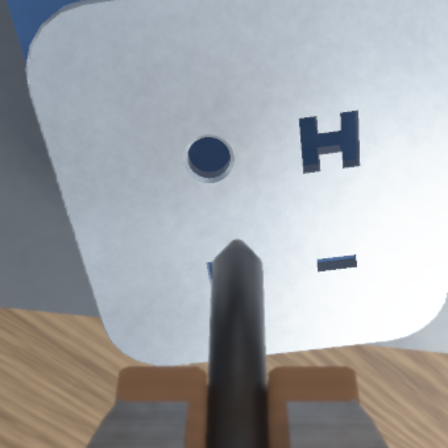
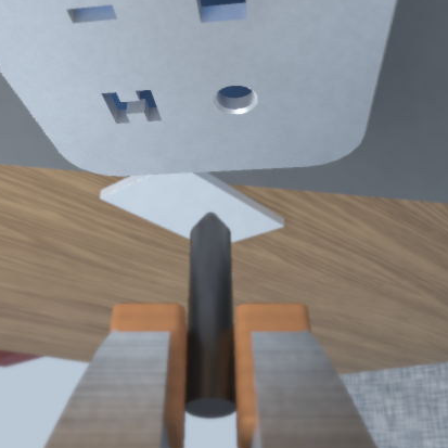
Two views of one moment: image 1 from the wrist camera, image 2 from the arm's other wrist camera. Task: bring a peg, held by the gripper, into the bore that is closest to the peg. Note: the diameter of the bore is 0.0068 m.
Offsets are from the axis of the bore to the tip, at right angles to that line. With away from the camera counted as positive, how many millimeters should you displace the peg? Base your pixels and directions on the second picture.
2 mm

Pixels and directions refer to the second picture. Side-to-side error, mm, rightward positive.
-4 mm

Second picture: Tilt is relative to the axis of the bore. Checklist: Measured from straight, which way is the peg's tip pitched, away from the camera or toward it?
The tip is pitched 17° away from the camera.

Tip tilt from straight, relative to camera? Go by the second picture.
17° away from the camera.

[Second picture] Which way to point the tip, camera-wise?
Toward the camera.
